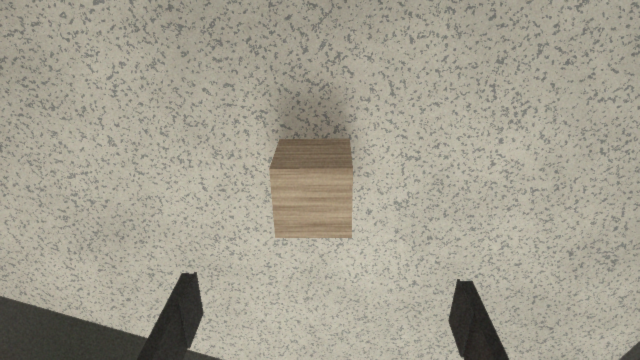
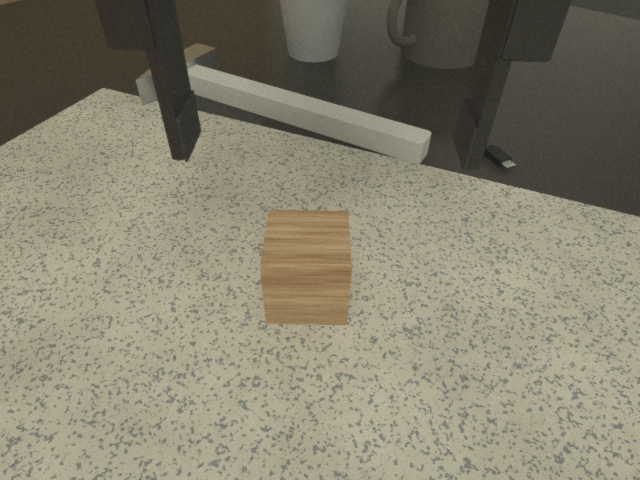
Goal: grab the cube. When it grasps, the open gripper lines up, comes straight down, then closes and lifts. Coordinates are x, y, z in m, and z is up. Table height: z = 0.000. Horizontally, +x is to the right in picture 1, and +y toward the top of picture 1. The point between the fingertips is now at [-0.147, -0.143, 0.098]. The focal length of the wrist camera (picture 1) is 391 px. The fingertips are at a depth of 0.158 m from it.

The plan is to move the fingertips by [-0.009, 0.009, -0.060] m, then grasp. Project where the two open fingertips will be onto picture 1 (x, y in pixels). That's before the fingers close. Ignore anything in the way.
[214, 200] and [406, 204]

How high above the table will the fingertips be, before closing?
0.038 m

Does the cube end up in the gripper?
Yes.
